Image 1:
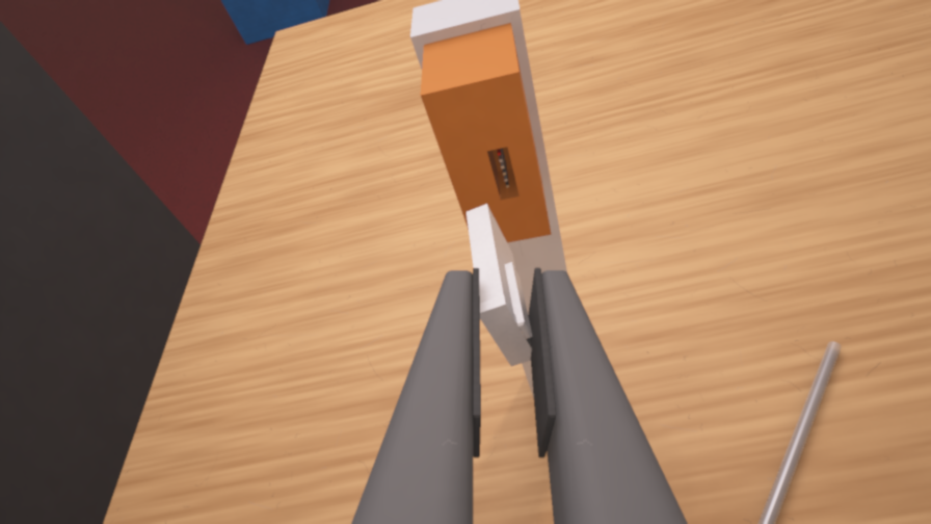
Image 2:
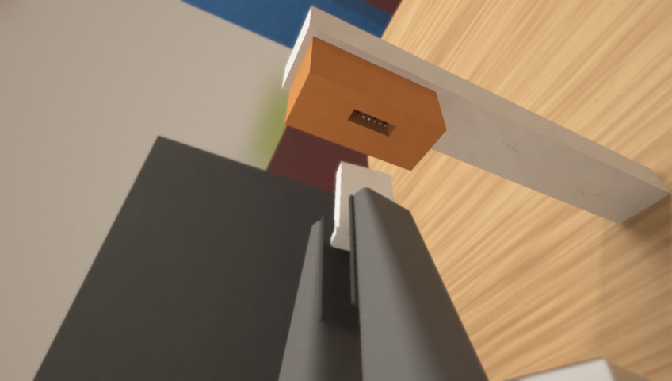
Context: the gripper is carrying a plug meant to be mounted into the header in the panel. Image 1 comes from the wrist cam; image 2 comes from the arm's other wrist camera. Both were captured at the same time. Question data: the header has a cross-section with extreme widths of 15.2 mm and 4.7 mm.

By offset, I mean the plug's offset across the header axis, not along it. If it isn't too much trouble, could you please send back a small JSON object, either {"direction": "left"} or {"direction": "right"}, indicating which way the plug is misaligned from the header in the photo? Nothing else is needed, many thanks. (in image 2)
{"direction": "left"}
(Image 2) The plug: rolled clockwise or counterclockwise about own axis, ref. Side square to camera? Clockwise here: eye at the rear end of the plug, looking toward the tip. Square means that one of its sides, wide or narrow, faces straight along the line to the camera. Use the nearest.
clockwise
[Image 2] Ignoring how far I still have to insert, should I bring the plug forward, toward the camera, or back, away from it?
I should bring it forward.
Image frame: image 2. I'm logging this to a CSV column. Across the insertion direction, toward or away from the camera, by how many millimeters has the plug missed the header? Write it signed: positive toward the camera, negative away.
-2.4
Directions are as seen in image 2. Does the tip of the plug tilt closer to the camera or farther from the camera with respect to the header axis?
farther
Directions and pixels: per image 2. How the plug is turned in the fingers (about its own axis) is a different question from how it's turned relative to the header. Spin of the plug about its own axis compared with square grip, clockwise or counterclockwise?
counterclockwise
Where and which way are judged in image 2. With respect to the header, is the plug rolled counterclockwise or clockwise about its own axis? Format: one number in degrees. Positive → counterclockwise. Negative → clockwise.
9
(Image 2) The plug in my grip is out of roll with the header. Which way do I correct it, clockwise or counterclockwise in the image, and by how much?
Clockwise, by 9°.
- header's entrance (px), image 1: [503, 174]
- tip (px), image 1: [490, 232]
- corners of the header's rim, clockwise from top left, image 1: [486, 151], [507, 146], [519, 196], [500, 200]
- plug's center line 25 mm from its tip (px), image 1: [506, 325]
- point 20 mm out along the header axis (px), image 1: [510, 235]
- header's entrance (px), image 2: [372, 123]
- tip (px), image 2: [363, 173]
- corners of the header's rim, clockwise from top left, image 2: [354, 108], [396, 126], [388, 136], [347, 120]
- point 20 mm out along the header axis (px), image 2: [375, 167]
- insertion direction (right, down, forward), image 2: [0.01, -0.73, 0.68]
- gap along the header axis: 19.7 mm
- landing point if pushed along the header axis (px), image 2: [361, 130]
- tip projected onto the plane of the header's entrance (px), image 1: [485, 172]
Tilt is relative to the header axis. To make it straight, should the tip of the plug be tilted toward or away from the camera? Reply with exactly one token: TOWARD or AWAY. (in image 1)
TOWARD
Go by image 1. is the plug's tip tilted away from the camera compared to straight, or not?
yes
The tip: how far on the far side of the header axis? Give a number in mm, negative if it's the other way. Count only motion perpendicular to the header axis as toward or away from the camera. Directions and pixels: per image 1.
-1.2
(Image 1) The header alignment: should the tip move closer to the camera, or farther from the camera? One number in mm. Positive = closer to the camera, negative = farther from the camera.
-1.2
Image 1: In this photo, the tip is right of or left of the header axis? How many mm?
left, 4.1 mm
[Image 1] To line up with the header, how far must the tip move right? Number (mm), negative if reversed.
4.1
